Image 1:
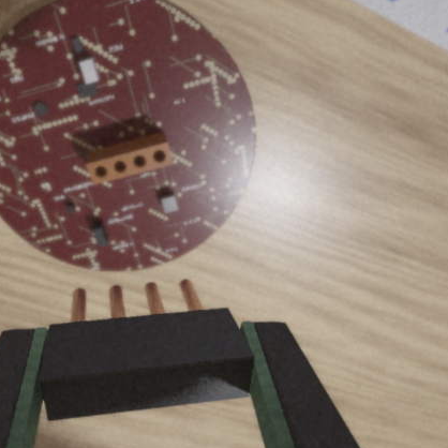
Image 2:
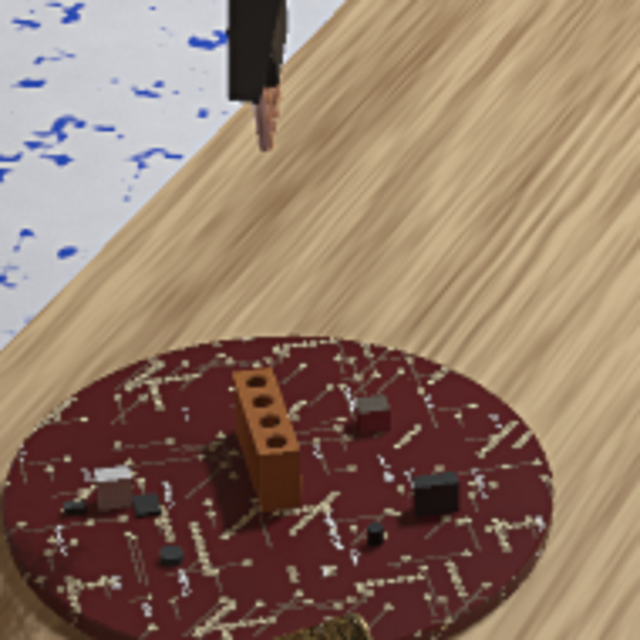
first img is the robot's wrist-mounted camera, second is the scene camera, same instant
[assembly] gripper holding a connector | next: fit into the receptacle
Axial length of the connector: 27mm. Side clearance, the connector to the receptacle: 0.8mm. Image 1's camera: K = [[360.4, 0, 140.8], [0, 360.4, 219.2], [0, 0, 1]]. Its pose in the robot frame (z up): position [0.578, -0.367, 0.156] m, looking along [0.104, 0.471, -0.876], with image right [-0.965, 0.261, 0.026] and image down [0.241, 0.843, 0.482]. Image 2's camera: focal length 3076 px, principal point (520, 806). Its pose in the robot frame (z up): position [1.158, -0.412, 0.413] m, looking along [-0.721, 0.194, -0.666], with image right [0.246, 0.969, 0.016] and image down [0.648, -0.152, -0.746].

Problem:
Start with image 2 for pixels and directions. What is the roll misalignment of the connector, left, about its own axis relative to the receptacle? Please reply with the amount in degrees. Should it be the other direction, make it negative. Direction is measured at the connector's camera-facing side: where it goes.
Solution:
14
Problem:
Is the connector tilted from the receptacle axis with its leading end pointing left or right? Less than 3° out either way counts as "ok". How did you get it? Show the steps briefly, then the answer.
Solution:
Leading end at (270, 123)
10 mm back along its center line: (264, 78)
If it were straight, that would be at (268, 80)
The difference has a component of 3.7 px left
At about 4.87 px/mm, that's 3.7 / 4.87 = 0.8 mm
Its tail end leans asin(0.8 / 10) = 5° that way, so its leading end points right
Answer: right
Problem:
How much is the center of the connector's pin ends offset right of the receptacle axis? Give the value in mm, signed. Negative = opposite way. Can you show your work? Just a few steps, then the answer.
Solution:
Leading end at (270, 123), receptacle at (265, 410)
Gap along the axis ≈ 71.1 mm
Pushed straight in, it lands at (282, 408)
Its miss has a component of 16.9 px right
Scale that way ≈ 4.49 px/mm
Offset = 16.9 / 4.49 = 3.8 mm
Answer: 3.8
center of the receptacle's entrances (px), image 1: (129, 164)
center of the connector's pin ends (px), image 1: (133, 289)
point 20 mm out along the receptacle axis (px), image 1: (129, 184)
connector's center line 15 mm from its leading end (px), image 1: (141, 335)
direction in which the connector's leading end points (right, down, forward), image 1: [-0.12, -0.40, 0.91]
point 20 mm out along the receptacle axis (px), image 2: (262, 334)
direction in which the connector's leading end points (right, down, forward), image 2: [0.07, 0.80, 0.59]
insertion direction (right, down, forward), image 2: [-0.02, 0.75, 0.67]
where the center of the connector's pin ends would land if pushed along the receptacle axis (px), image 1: (132, 173)
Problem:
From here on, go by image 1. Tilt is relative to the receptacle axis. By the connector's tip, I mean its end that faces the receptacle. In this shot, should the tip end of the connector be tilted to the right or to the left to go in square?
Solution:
It should be tilted to the right.
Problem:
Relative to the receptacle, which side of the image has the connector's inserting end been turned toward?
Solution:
Left
